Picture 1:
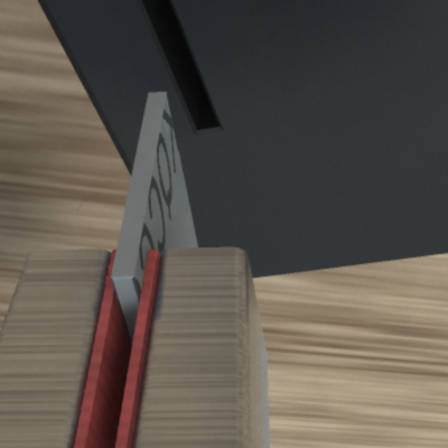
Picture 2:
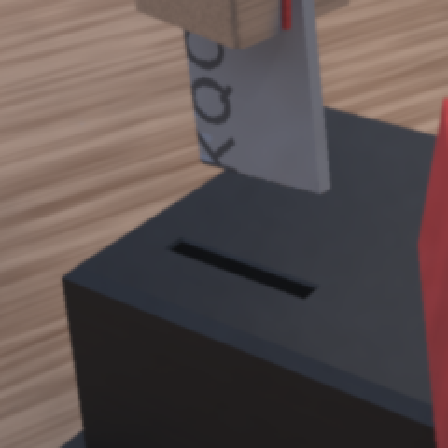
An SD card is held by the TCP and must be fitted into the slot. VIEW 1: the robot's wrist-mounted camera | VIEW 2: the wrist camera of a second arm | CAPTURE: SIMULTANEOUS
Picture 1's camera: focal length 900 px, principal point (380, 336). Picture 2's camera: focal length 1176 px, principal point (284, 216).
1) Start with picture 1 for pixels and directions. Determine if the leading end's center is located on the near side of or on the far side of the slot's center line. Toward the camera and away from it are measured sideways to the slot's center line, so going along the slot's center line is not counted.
Far side
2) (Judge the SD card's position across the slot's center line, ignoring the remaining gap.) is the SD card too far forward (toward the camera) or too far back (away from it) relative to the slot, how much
too far back, 4.7 mm
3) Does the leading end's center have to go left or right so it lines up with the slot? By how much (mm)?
2.0 mm left
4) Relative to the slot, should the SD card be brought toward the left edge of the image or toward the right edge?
It should be brought toward the left edge.
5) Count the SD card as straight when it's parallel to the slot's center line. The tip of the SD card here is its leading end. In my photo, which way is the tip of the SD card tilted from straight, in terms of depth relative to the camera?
Away from the camera
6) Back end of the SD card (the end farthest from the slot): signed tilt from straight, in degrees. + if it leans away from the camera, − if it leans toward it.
-8°
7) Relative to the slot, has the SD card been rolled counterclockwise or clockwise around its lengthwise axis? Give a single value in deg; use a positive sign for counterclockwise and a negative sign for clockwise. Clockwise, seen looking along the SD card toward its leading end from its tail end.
-9
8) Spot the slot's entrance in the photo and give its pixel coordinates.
(178, 57)
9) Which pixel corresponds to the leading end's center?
(175, 176)
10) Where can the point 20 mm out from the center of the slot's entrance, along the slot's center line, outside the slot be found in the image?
(160, 163)
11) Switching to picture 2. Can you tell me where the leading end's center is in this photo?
(262, 176)
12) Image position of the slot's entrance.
(240, 266)
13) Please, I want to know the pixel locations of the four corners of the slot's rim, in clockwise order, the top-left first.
(168, 248), (182, 238), (316, 286), (303, 297)
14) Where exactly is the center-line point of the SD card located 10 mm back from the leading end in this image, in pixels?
(255, 108)
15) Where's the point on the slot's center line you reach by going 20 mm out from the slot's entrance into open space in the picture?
(234, 147)
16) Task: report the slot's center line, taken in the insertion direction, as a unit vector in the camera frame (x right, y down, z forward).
[0.02, 0.87, 0.50]
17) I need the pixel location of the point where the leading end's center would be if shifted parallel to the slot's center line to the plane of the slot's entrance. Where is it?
(266, 277)
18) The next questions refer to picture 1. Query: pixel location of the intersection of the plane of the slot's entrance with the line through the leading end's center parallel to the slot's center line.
(188, 89)
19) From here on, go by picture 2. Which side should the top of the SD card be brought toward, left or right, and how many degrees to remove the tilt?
Right, 4°
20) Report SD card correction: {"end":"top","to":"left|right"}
{"end":"top","to":"right"}
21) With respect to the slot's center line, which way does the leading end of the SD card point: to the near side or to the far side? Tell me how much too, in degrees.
7 degrees to the near side
